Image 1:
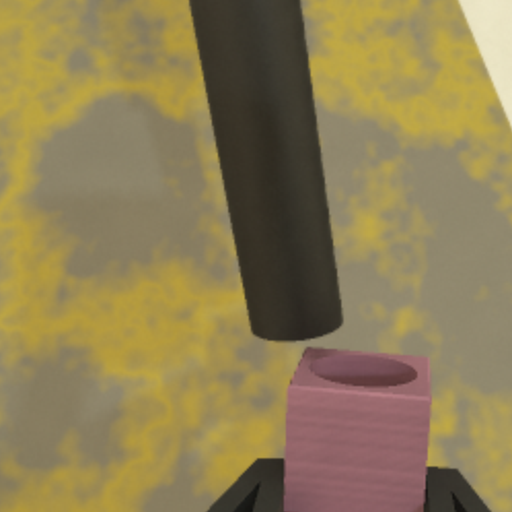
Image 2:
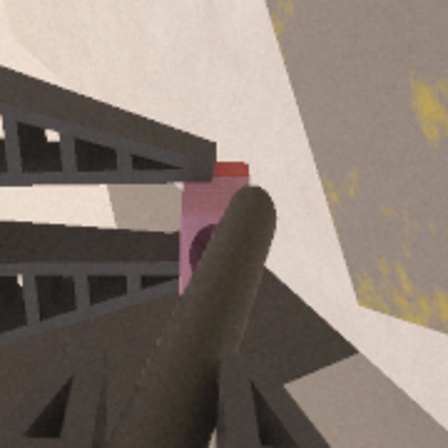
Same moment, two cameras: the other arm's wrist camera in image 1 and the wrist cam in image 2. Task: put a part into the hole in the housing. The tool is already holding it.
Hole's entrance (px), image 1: [363, 369]
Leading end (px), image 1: [297, 324]
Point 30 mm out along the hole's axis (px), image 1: [374, 161]
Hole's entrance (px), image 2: [216, 256]
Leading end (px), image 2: [251, 219]
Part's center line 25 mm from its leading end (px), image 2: [231, 269]
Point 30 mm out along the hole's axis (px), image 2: [218, 347]
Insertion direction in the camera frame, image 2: [0.06, -0.31, 0.95]
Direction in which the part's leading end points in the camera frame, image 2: [0.25, -0.17, 0.95]
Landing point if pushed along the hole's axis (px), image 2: [250, 210]
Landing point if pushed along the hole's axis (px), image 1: [296, 347]
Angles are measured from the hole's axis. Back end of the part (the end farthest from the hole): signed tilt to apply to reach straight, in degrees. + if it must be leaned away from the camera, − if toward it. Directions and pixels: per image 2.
9°
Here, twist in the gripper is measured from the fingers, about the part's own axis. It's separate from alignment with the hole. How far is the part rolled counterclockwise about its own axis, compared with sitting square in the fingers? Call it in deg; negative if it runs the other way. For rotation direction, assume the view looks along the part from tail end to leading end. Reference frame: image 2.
-1
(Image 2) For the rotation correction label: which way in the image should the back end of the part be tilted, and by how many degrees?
Right, 10°
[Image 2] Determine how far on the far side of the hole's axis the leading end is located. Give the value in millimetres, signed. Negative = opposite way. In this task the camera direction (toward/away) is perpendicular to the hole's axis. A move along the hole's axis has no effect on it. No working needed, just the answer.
-10
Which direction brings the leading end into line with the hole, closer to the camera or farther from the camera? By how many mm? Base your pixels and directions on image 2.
10 mm farther
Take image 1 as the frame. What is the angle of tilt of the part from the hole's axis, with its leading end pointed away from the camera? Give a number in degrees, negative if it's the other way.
10
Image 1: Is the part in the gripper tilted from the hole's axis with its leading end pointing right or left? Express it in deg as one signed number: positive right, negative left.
9
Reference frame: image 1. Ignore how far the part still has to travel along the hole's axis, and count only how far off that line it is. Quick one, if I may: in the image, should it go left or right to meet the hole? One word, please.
right
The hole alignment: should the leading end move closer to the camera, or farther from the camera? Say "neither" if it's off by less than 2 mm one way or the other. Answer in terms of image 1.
Closer
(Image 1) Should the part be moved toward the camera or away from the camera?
toward the camera
